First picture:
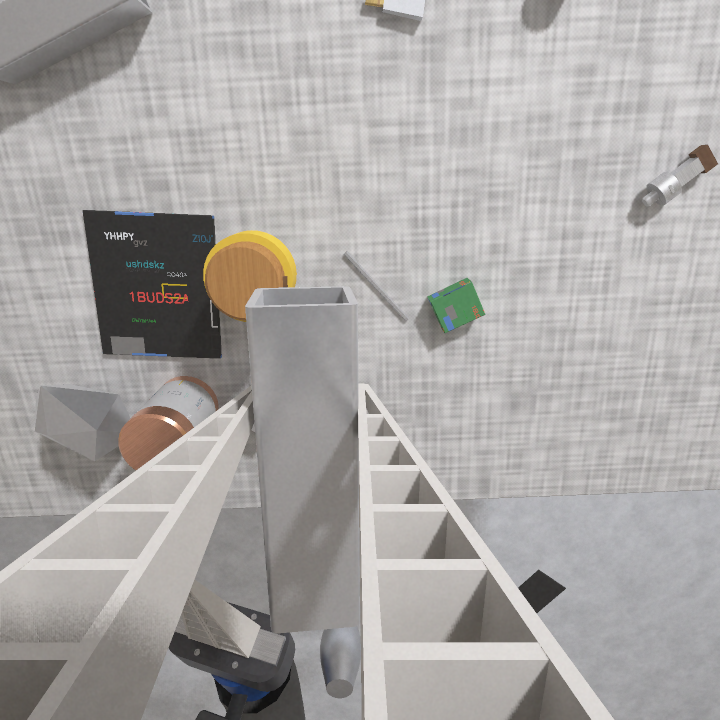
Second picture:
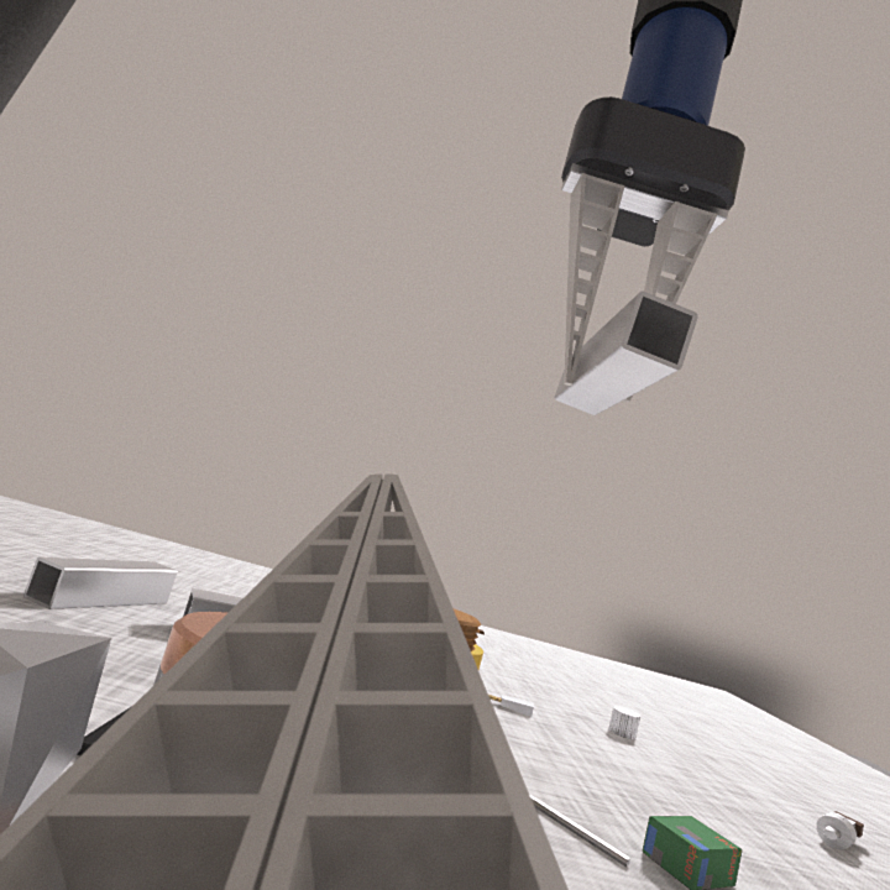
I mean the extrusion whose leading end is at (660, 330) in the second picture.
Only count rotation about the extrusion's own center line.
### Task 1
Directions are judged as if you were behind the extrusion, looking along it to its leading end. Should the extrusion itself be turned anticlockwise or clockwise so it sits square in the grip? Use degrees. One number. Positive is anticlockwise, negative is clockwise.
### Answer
-5
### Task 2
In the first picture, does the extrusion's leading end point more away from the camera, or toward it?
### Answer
Away
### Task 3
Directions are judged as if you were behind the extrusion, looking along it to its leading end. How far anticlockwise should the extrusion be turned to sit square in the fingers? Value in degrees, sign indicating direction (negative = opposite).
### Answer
-5
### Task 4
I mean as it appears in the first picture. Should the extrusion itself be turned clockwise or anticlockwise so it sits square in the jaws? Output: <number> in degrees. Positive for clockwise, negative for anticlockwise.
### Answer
5
